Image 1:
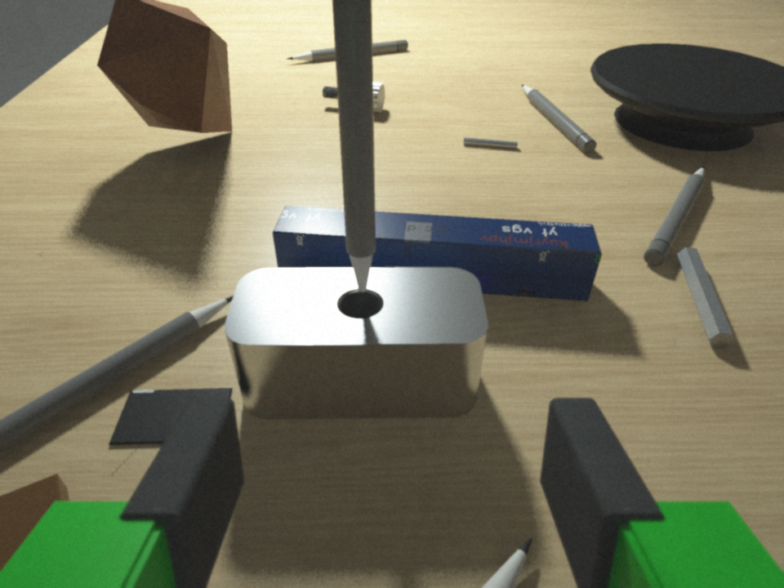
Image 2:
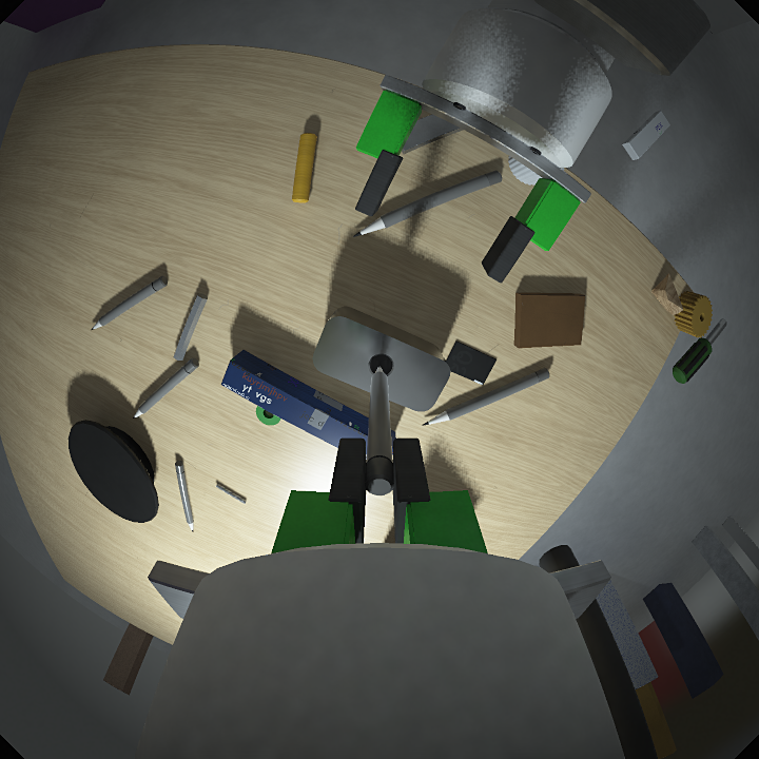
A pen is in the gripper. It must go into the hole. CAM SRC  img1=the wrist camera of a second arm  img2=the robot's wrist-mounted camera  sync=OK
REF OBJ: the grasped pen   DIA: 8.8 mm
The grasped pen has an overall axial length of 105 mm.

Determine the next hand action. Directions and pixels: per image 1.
It's lined up and straight, so push it straight in.
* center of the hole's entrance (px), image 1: [360, 303]
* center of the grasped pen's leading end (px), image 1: [362, 301]
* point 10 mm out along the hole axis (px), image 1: [359, 278]
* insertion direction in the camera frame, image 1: [-0.01, 0.77, 0.64]
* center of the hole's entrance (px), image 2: [381, 365]
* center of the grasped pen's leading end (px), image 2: [379, 366]
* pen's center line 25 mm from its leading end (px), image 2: [379, 382]
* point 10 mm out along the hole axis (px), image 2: [381, 372]
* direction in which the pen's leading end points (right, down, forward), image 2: [0.00, -0.38, 0.93]
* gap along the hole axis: 0.01 cm
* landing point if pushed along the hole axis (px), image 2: [379, 366]
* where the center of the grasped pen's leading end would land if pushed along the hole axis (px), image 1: [362, 302]
